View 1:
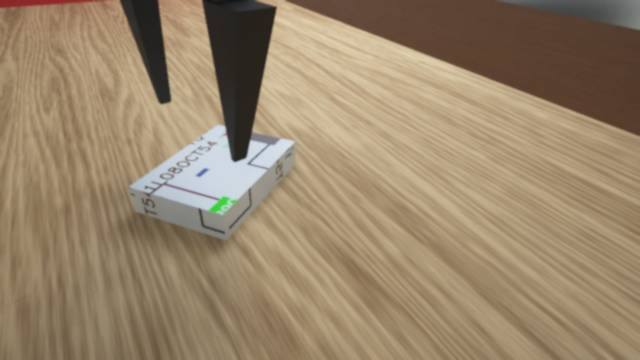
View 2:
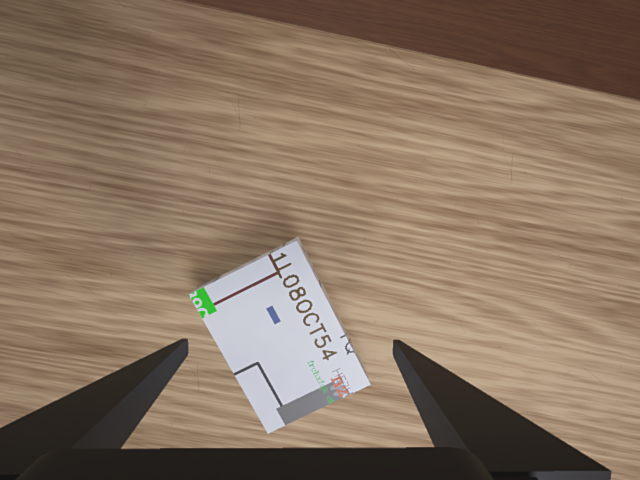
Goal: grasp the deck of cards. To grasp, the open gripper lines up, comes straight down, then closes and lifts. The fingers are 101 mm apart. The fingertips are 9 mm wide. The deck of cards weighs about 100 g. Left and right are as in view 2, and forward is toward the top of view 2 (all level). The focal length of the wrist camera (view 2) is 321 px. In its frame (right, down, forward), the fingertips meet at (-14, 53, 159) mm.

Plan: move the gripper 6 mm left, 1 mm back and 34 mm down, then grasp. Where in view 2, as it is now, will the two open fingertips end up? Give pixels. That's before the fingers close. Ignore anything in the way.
(200, 321) and (369, 322)

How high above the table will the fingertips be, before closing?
11 mm

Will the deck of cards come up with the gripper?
Yes.

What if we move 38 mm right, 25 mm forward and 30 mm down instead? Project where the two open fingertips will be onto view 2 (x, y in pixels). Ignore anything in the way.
(272, 281) and (445, 282)

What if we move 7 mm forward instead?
(187, 332) and (393, 333)

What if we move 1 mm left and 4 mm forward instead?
(186, 338) and (391, 338)

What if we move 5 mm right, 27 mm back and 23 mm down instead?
(215, 372) and (390, 373)

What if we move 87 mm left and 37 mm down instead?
(66, 319) and (235, 320)

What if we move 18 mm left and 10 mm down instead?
(160, 338) and (353, 338)

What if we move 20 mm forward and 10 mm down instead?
(193, 301) and (389, 302)
